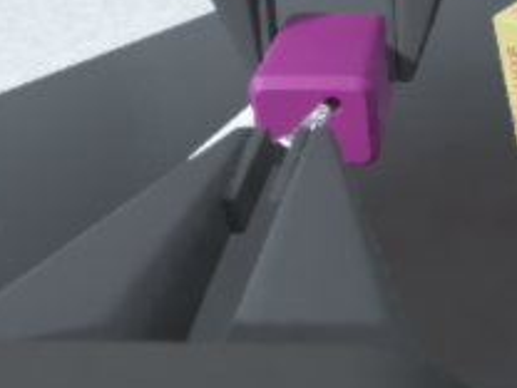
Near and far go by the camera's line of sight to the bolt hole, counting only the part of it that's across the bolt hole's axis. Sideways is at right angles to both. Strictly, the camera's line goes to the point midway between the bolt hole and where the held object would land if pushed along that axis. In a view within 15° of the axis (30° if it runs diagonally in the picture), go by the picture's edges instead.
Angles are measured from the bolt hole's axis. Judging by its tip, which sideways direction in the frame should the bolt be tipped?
Left
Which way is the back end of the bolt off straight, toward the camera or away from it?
Toward the camera, by 10°.
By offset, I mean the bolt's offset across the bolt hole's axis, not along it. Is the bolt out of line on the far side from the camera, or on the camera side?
On the camera side, 2.6 mm.
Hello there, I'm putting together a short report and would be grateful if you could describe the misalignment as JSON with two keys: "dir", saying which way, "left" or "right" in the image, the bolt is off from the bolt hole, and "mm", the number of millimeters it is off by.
{"dir": "left", "mm": 1.3}
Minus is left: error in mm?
-1.3 mm
